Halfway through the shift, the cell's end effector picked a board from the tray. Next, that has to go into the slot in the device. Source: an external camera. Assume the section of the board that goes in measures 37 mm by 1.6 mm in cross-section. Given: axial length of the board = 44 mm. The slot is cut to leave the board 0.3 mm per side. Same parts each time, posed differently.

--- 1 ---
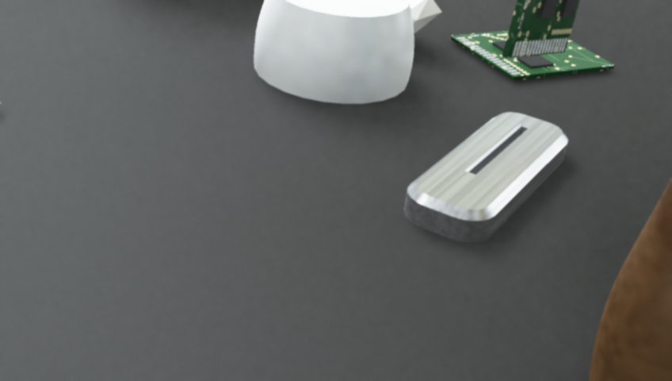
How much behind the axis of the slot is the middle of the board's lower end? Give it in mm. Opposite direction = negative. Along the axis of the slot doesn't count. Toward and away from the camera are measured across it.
-1.0
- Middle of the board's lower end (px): (534, 54)
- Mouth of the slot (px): (499, 147)
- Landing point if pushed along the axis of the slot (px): (512, 152)

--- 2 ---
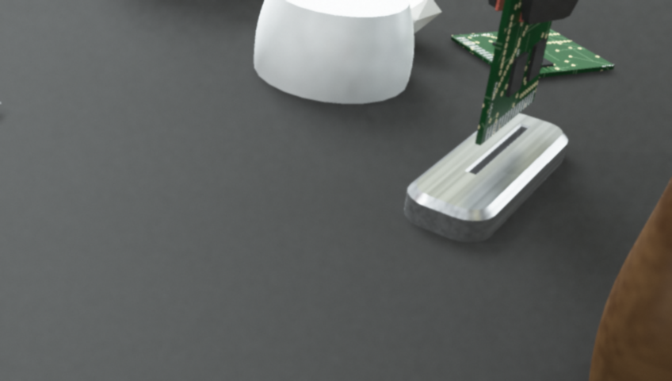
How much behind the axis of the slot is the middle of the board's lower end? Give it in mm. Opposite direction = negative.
0.1
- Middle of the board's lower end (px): (505, 121)
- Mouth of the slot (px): (499, 147)
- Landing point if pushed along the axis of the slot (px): (499, 147)

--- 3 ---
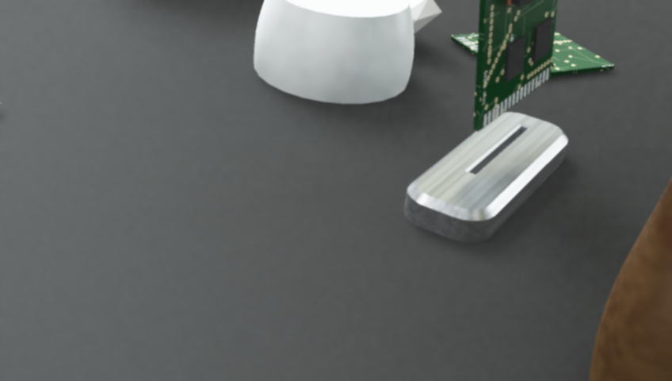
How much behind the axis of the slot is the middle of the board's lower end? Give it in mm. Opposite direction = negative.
5.9
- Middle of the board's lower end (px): (513, 103)
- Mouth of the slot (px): (499, 147)
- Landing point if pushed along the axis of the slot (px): (505, 139)

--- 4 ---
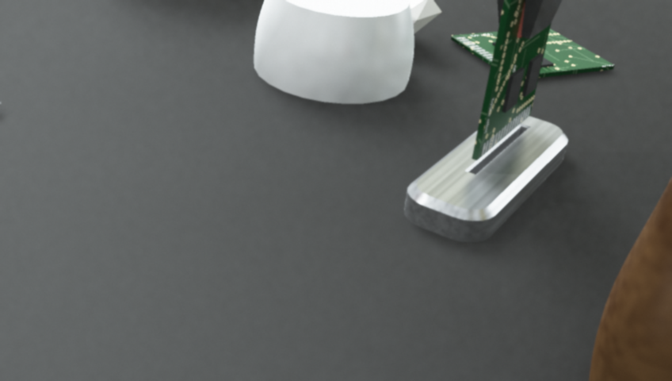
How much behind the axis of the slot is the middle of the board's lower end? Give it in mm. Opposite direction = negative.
0.0
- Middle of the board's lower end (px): (502, 136)
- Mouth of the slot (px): (499, 147)
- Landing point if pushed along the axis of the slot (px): (499, 147)

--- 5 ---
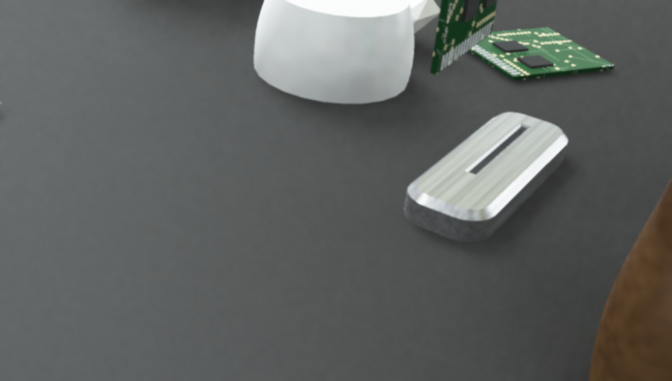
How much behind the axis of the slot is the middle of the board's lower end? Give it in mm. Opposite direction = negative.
-13.0
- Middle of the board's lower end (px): (462, 52)
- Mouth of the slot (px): (499, 147)
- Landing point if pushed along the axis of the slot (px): (442, 158)

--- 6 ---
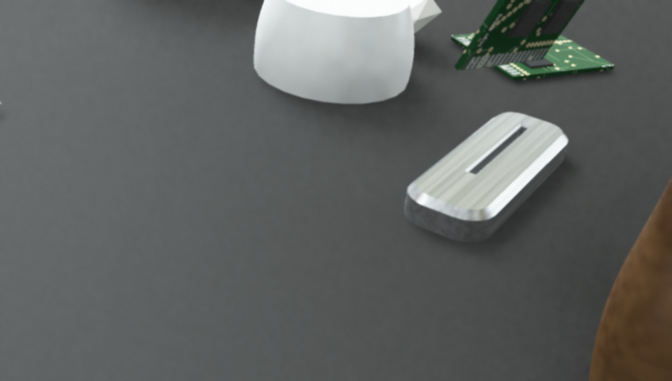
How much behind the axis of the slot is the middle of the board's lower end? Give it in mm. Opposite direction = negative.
-11.2
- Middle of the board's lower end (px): (500, 63)
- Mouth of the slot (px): (499, 147)
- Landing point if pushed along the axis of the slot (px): (479, 162)

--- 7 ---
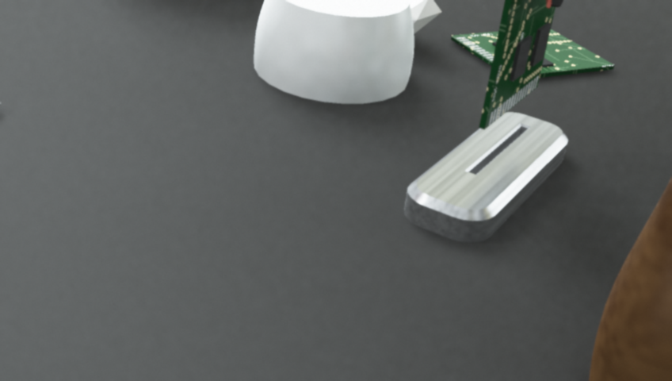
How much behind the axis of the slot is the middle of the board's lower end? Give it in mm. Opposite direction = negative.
-0.1
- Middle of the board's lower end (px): (509, 107)
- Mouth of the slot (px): (499, 147)
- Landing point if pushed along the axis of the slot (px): (500, 147)

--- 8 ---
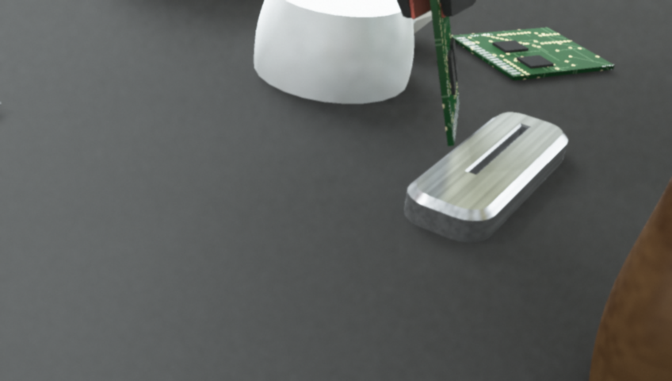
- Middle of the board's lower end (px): (454, 124)
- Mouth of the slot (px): (499, 147)
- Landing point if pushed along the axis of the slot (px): (450, 141)
